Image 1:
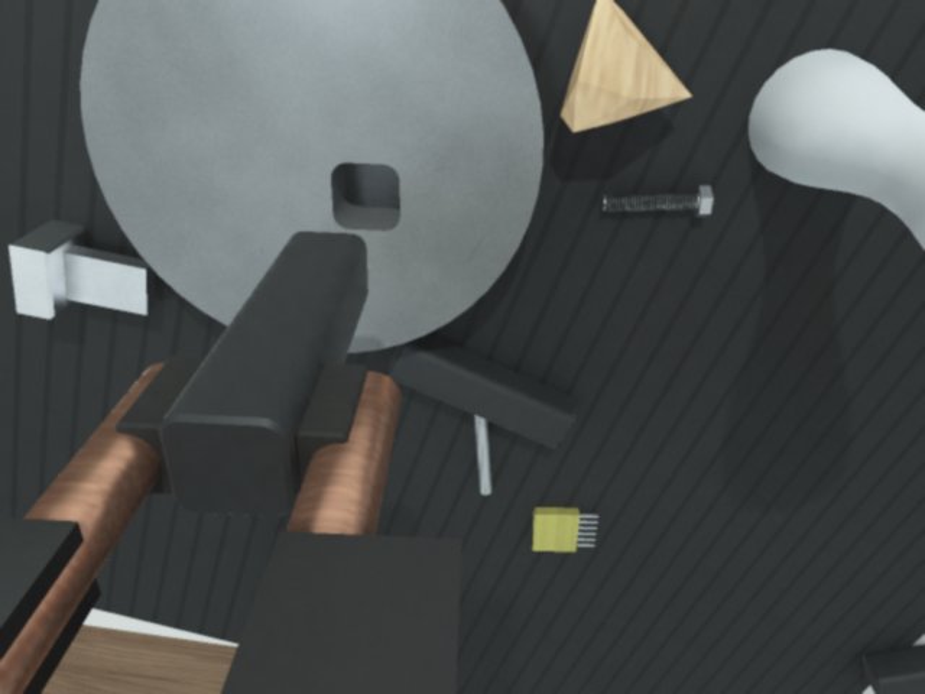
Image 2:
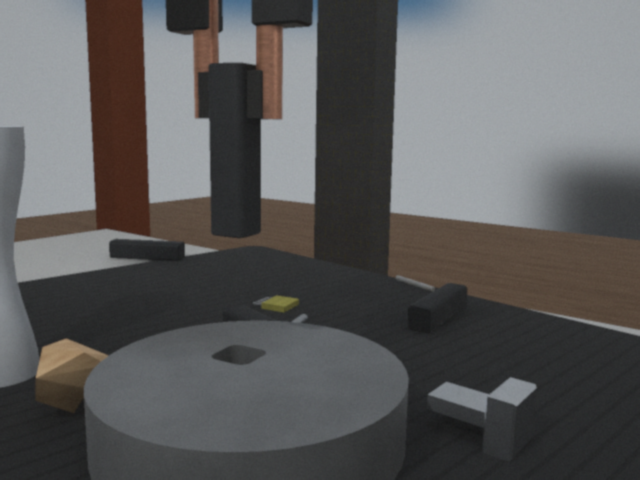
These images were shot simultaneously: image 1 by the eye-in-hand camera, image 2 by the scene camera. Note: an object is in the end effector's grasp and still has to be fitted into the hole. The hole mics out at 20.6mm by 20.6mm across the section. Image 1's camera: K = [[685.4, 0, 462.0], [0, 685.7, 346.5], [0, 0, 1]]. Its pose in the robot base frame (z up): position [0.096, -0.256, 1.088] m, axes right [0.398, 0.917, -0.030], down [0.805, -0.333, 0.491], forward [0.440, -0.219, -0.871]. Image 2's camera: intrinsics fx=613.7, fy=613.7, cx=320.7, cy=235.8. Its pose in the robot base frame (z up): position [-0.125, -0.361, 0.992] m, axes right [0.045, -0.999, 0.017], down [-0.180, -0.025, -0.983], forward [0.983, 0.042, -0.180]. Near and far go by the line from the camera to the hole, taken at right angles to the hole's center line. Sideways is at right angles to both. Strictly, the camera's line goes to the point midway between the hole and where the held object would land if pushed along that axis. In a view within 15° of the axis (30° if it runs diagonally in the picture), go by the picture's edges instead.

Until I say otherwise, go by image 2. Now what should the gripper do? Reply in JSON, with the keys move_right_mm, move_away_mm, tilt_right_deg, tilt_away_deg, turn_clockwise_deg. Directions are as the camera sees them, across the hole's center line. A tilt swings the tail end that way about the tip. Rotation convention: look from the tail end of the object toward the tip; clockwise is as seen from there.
{"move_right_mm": 0.8, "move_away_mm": 0.6, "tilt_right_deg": 0, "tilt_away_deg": 0, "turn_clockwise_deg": 0}
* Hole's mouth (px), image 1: (365,197)
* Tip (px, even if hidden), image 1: (329,267)
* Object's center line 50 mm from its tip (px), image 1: (270,384)
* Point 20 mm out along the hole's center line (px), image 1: (354,219)
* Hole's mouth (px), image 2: (239,354)
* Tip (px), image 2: (236,234)
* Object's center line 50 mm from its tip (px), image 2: (235,118)
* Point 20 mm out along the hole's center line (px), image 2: (238,312)
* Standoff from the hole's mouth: 55.9 mm
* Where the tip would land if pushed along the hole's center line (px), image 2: (237,354)
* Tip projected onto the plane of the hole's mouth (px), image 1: (366,194)
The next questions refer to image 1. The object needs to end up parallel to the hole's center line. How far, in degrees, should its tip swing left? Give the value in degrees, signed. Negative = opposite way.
0
